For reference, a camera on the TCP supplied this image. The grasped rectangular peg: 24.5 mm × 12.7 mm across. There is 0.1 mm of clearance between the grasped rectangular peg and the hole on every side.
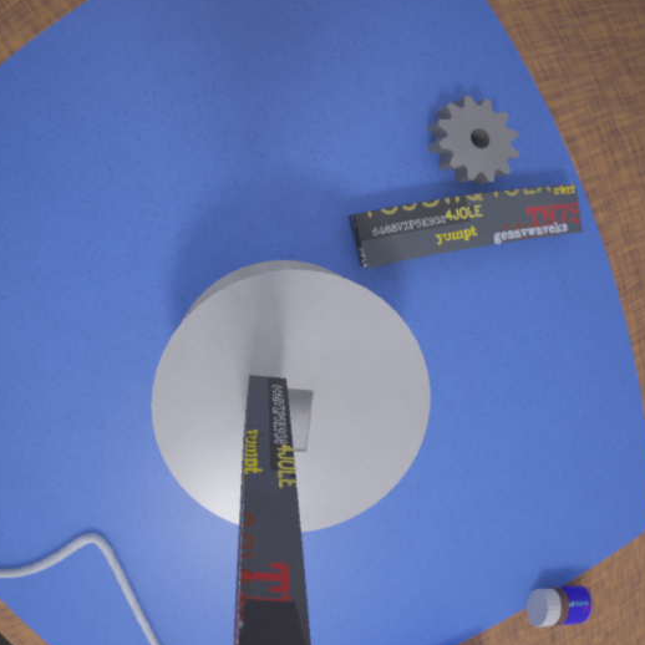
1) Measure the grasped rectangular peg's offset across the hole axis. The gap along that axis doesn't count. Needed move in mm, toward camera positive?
-11.1 mm

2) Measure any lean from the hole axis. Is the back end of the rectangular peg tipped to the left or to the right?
left

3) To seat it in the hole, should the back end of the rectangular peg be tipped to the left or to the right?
right

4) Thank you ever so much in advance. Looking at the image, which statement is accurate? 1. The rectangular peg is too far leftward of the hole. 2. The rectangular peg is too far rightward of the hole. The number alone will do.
1

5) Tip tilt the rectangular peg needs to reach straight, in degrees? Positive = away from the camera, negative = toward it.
+8°

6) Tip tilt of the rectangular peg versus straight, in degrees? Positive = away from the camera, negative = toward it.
-8°
